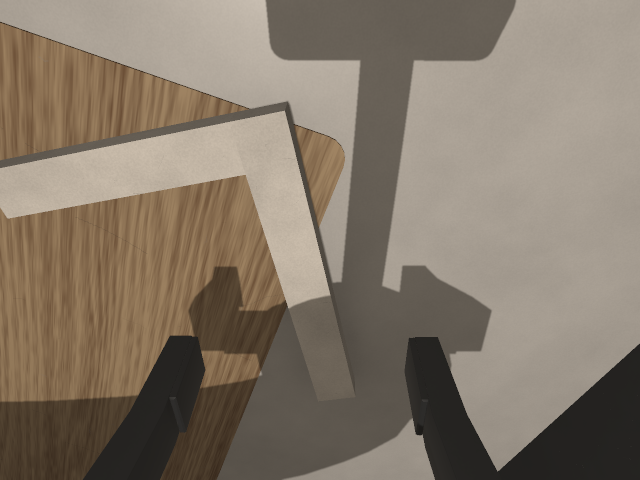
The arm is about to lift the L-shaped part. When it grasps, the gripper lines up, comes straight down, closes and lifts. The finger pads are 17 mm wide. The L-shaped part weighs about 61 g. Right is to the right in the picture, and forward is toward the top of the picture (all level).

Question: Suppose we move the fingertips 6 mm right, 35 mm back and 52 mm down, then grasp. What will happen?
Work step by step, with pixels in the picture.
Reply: Open fingertips: (250, 324) and (395, 324)
Their height above the table: 7 mm
Way in: clear.
The fingers overlap it by 5 mm from their tips.
Width at the pads: 24 mm
Once gripped, the pads press on it head-on.
Weight: about 61 g
Center of mass: (238, 239), 60 mm horizontally from the middle of where it's gripped
The pads can hold that.
Answer: It's held firmly, and lifts cleanly.

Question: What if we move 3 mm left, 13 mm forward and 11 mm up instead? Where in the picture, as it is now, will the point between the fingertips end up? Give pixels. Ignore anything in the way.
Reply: (290, 351)

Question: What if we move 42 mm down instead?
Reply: (308, 280)
